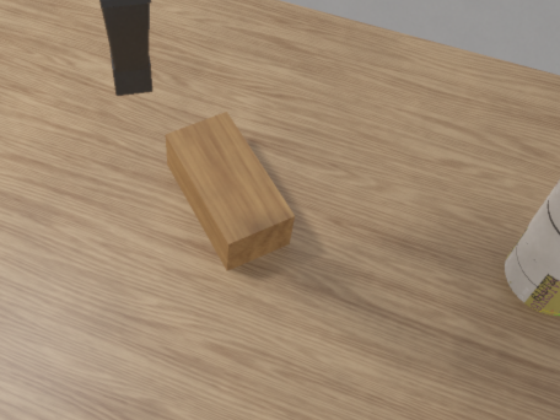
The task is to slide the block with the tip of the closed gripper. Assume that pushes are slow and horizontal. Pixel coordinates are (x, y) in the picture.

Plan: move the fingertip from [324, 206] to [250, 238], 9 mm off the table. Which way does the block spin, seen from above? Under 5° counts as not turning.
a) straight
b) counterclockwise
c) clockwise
c
